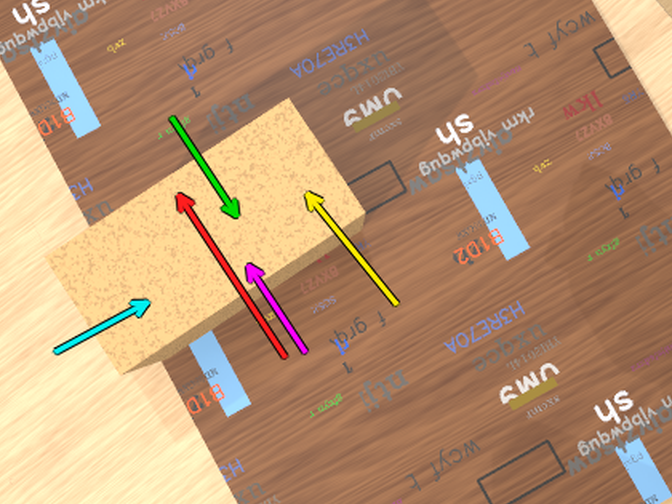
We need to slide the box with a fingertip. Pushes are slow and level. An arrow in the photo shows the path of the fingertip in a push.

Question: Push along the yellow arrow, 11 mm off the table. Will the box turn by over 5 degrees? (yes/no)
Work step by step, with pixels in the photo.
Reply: The push goes from (396, 303) to (308, 194).
In the photo, it goes mostly up.
The center of mass is at (222, 241). Projected to the push's height, it's at (231, 245).
The push's line passes right of the center of mass.
Pushing up, right of the center of mass, turns it counterclockwise.
Answer: yes
